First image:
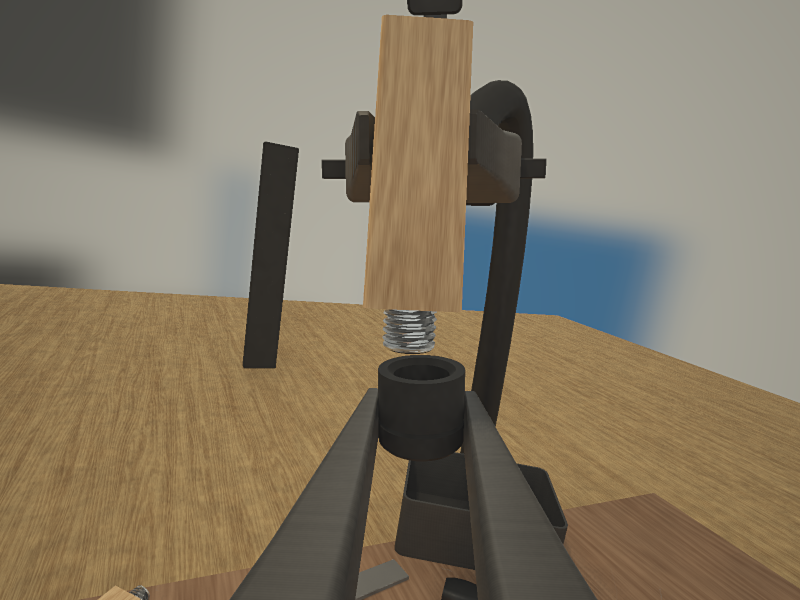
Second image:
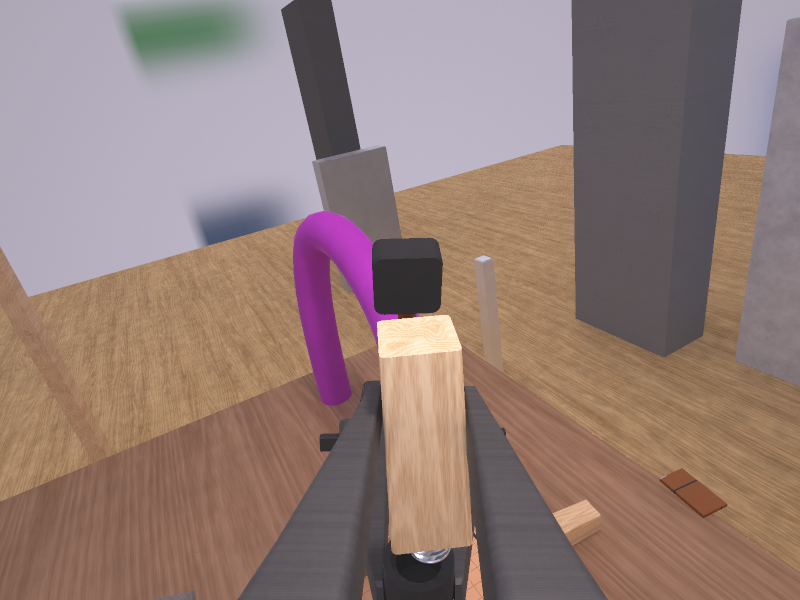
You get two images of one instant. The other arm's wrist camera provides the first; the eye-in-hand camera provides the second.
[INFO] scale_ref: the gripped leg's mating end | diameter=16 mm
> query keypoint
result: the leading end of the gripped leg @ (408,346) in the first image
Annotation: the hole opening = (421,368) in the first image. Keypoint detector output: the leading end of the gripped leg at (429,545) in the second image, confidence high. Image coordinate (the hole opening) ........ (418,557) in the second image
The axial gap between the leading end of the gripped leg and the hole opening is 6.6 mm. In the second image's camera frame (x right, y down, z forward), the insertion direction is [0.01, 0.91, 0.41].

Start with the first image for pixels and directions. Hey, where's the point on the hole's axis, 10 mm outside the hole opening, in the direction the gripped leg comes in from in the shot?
(421,335)
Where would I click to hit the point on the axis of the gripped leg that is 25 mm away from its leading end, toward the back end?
(412,263)
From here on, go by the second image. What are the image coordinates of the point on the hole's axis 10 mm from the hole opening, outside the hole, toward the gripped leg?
(418,538)
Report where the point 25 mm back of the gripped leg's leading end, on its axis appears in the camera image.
(426,493)
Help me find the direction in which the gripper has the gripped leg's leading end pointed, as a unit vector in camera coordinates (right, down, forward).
[0.06, 0.91, 0.41]
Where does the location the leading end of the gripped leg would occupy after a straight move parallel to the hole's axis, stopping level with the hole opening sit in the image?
(429,558)
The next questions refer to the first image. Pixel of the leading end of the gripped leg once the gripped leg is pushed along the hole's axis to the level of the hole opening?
(408,367)
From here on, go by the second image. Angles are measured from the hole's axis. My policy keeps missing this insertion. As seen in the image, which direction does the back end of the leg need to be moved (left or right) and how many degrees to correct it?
Right, 3 degrees
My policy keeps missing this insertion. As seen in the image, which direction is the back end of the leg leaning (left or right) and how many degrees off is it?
Left, 3 degrees
